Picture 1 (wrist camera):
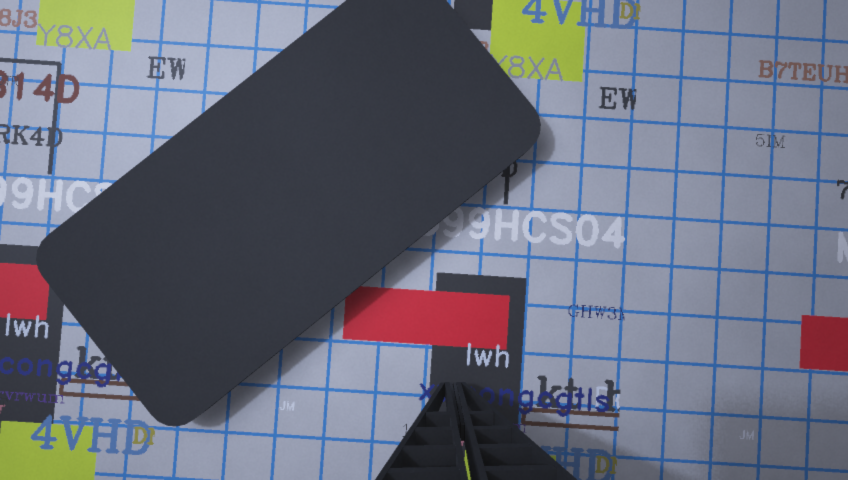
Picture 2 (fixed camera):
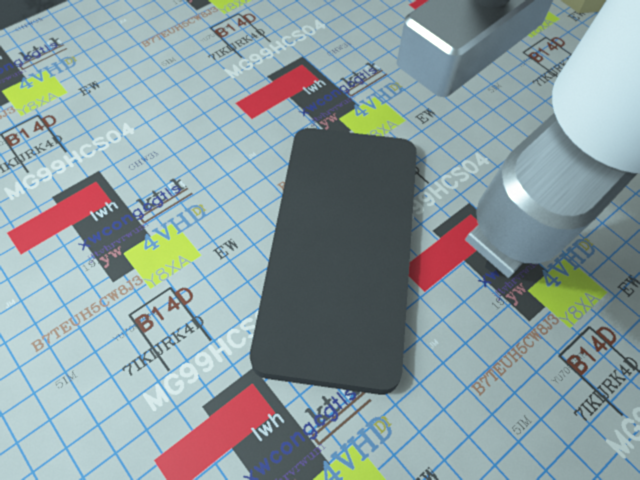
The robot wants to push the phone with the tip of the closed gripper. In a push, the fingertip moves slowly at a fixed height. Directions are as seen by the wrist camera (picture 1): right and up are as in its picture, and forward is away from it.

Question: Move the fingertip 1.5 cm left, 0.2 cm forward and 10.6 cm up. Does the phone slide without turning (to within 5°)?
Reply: No.

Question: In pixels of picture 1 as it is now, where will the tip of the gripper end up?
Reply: (409, 86)

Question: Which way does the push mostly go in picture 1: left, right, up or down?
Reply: up

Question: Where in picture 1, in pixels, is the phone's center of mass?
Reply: (295, 193)

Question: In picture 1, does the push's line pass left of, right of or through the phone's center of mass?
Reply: Right of it
